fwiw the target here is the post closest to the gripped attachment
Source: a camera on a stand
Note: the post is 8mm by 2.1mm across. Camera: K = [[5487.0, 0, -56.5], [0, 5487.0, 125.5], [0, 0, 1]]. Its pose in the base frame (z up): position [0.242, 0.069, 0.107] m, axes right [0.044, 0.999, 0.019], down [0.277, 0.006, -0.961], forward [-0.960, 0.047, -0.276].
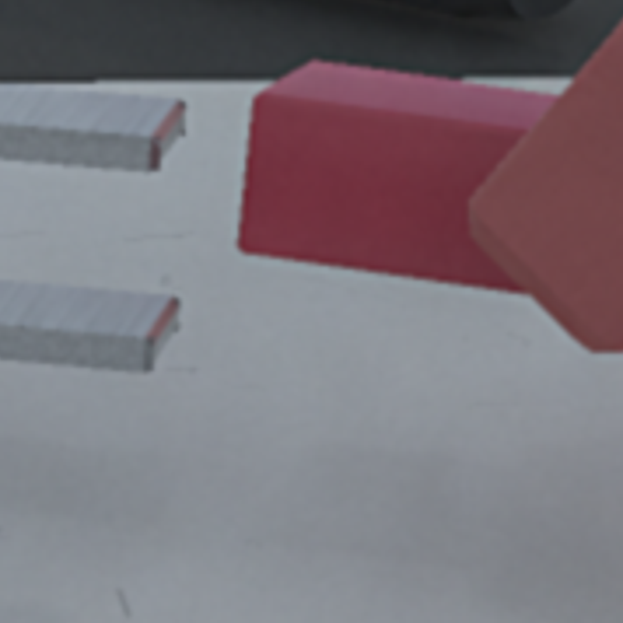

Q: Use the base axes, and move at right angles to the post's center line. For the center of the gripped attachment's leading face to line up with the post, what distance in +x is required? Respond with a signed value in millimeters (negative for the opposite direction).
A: 0

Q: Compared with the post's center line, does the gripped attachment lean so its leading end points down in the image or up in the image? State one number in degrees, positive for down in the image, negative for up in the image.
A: -3.1

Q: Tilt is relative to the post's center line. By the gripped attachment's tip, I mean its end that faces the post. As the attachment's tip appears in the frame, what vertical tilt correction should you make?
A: Tip tilted down

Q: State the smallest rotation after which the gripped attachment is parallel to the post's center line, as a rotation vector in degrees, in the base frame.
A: [2, -1, 3]

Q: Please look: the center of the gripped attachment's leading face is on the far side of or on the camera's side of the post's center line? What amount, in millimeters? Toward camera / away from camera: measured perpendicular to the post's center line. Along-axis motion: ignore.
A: Far side, 1 mm

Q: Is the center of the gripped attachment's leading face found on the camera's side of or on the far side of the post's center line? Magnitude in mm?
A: Far side, 1 mm

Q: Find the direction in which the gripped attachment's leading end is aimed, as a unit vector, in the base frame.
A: [-0.33, -0.94, 0.04]

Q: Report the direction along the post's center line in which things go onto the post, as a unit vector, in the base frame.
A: [-0.28, -0.96, 0.00]

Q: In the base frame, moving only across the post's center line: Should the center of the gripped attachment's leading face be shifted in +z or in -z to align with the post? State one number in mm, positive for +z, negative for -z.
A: 1

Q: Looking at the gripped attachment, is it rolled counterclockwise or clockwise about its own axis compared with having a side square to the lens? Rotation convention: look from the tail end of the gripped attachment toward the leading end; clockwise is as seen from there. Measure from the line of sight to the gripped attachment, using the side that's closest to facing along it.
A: Counterclockwise

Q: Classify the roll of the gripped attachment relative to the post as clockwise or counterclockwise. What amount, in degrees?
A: Clockwise, 7.5 degrees

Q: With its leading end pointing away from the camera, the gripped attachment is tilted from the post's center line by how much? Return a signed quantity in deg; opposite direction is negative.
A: 2.3
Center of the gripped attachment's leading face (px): [273, 155]
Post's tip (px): [173, 136]
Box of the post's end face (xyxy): [158, 100, 187, 172]
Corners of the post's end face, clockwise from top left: [187, 100], [186, 134], [158, 172], [159, 137]
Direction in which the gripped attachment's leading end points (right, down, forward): [-0.96, -0.14, 0.26]
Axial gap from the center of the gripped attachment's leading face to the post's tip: 6 mm
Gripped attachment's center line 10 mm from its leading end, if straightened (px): [452, 170]
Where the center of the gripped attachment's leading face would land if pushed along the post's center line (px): [174, 146]
